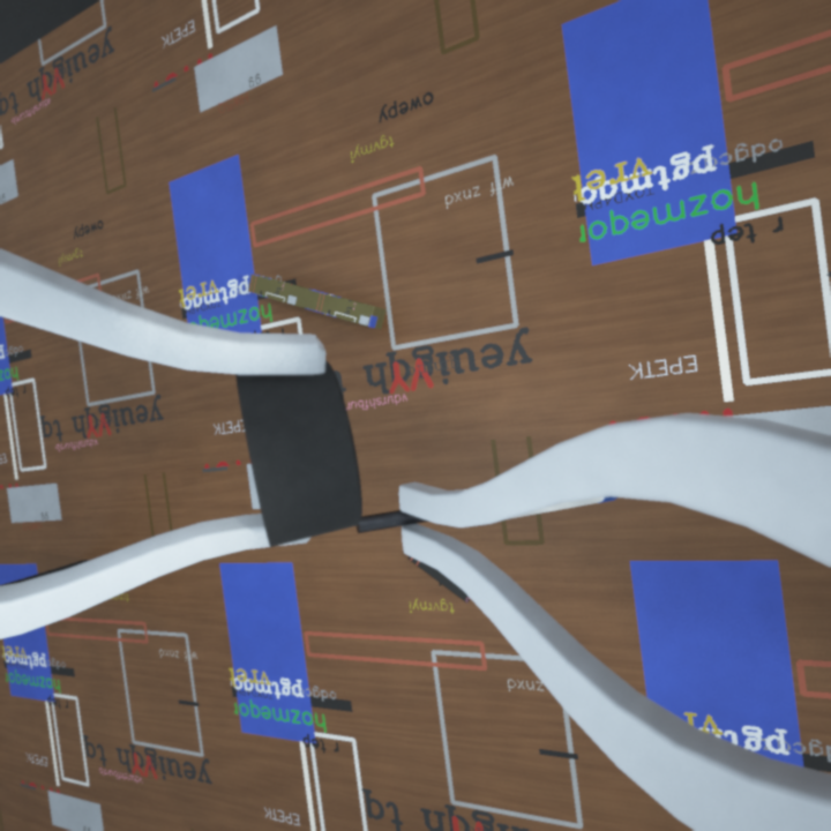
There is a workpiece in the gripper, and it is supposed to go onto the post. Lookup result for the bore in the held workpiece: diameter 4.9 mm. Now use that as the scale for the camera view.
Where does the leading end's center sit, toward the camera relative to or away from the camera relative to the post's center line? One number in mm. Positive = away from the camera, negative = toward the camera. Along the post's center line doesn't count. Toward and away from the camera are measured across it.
-15
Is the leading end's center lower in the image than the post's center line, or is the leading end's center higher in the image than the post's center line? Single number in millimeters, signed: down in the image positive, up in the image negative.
-23
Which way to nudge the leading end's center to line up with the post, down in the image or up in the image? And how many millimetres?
23 mm down
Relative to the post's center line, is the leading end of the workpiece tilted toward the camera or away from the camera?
toward
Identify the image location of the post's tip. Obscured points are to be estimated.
[357, 525]
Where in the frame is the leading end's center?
[341, 441]
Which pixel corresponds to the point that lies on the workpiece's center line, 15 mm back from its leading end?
[282, 454]
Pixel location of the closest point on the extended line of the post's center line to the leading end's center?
[341, 527]
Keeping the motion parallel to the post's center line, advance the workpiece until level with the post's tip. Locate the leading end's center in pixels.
[358, 440]
